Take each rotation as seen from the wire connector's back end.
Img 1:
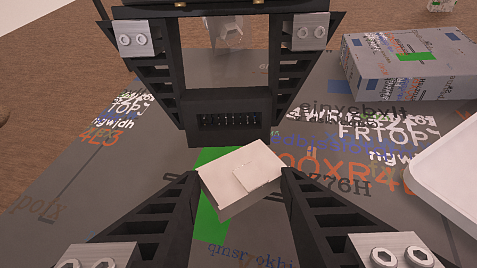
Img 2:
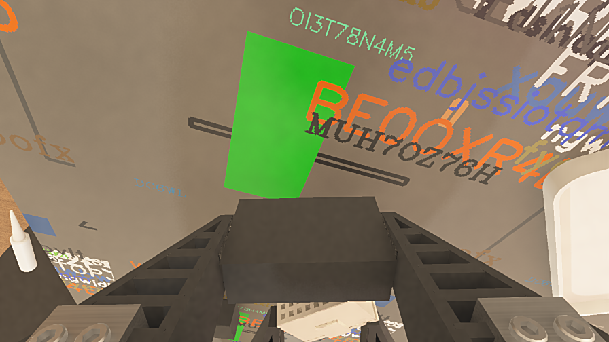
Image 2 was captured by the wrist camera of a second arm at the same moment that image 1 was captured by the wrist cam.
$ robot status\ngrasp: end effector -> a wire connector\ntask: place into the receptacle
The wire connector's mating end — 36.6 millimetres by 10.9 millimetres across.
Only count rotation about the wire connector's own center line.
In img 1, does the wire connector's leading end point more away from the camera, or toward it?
away
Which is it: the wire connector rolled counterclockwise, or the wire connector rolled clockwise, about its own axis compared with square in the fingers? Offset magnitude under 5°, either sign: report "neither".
neither
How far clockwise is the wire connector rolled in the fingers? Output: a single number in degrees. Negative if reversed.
4
